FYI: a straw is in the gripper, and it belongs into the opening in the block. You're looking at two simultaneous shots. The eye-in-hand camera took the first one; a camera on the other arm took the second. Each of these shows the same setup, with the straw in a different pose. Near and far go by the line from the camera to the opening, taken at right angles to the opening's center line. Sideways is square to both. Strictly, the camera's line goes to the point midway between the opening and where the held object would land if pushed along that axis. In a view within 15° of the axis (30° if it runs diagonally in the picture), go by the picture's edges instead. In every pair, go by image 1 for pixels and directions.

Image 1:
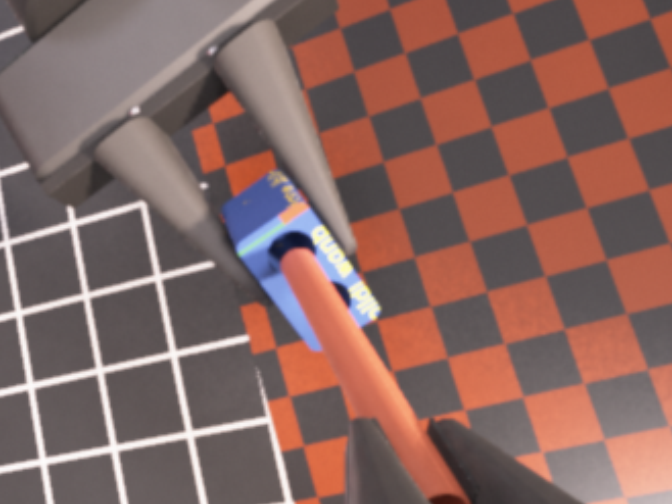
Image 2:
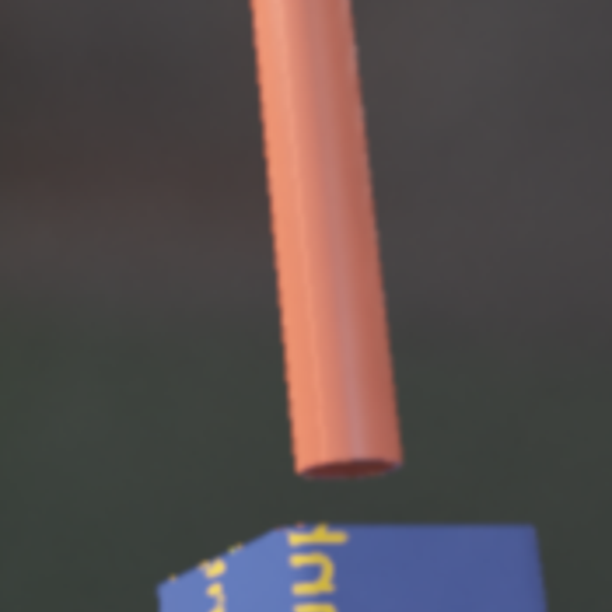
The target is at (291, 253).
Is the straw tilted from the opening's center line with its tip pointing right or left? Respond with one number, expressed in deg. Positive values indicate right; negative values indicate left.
0
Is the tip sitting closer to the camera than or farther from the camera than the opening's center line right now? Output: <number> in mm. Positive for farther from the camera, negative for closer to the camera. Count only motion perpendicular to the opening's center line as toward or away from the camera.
0.0

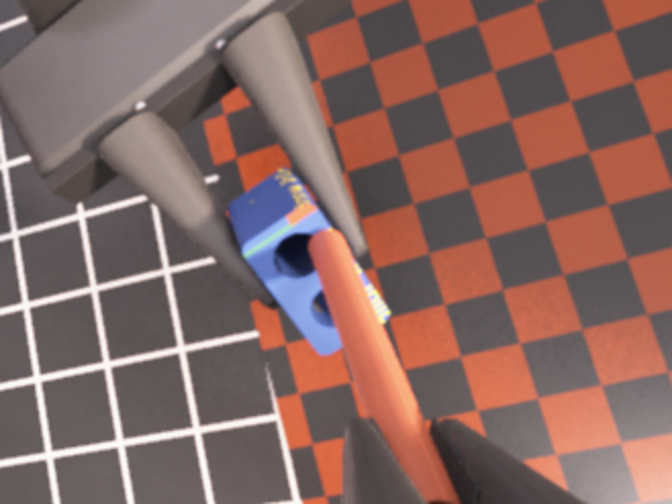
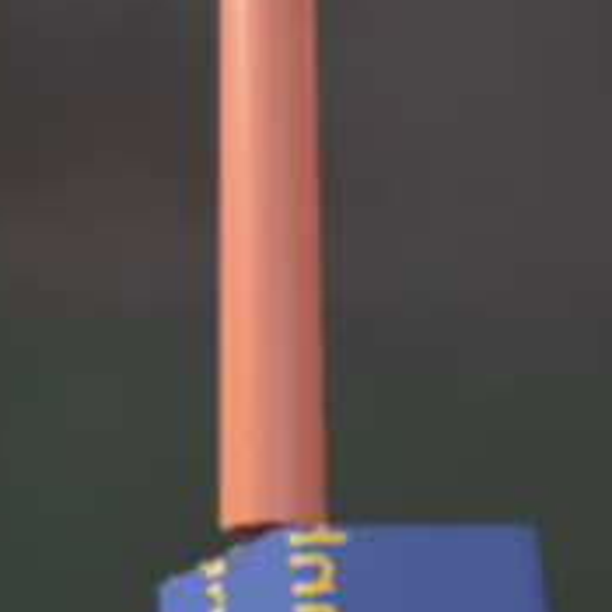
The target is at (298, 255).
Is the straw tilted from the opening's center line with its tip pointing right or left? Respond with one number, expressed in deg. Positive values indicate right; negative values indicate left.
4

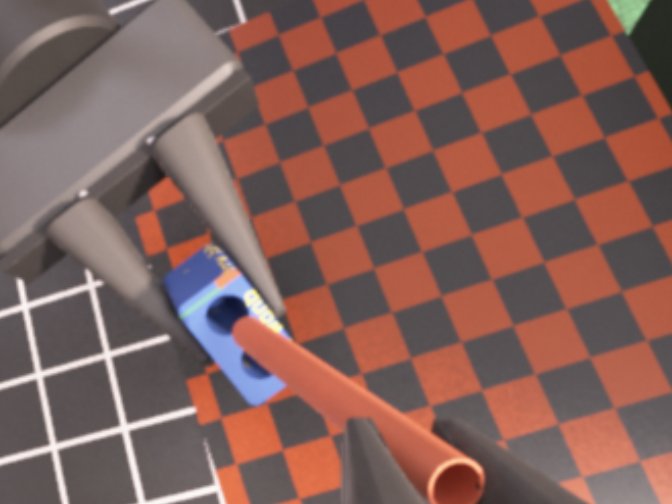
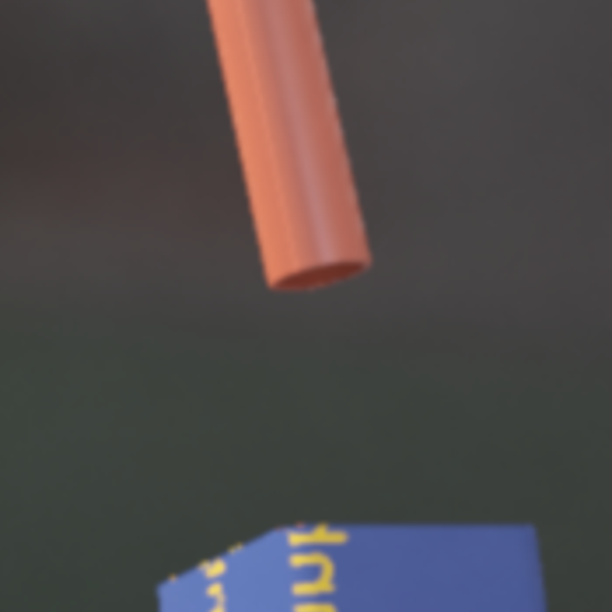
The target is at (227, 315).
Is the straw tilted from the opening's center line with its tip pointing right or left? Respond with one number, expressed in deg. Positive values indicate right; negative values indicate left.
-4
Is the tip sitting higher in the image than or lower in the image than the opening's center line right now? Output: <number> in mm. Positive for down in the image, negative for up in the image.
-5.1
